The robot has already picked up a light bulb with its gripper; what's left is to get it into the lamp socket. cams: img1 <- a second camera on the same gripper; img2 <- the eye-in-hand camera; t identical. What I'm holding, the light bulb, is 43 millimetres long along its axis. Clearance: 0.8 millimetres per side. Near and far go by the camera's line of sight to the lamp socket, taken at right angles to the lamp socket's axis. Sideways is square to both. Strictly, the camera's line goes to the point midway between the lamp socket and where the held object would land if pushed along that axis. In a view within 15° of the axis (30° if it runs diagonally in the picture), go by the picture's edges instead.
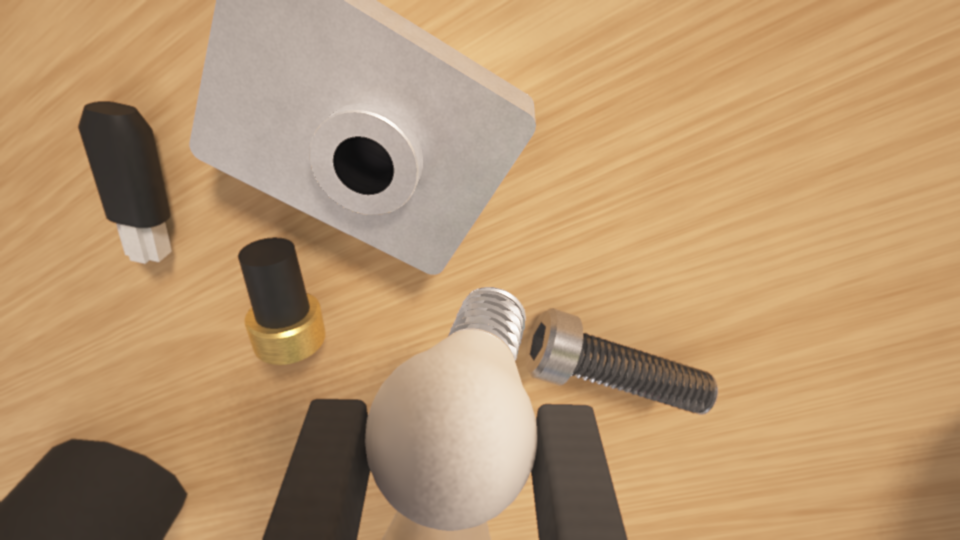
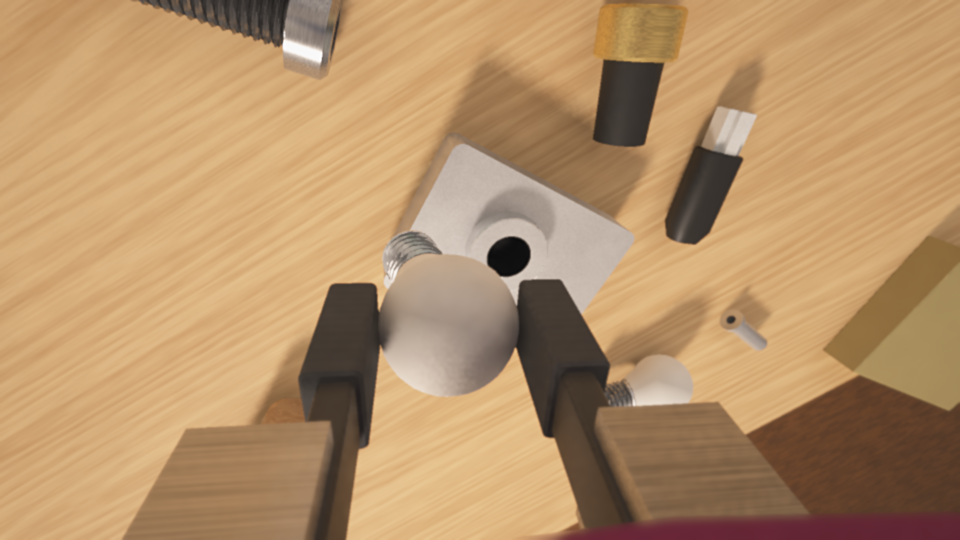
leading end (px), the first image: [494, 311]
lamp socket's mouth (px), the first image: [363, 166]
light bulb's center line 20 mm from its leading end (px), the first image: [469, 383]
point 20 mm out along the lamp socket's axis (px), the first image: [336, 203]
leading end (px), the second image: [409, 254]
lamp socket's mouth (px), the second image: [508, 257]
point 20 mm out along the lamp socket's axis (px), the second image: [527, 287]
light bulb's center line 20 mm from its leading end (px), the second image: [433, 296]
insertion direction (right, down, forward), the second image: [-0.19, -0.45, 0.87]
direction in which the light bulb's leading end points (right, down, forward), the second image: [-0.36, -0.44, 0.82]
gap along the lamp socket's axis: 30 mm
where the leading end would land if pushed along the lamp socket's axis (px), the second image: [401, 211]
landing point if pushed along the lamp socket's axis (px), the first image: [499, 238]
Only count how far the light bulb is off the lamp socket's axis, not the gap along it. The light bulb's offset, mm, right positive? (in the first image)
39 mm
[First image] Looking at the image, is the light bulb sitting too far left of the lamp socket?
No
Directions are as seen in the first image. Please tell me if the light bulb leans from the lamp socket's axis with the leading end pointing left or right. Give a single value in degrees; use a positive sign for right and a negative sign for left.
10
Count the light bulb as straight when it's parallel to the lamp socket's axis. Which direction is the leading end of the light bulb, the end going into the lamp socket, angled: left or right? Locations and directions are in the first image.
right
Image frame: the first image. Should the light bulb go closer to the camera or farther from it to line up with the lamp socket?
Closer
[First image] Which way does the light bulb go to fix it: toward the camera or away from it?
Toward the camera, 6 mm.
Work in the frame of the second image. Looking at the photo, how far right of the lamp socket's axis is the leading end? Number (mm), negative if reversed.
-26
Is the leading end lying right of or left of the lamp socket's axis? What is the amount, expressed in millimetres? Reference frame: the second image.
26 mm left
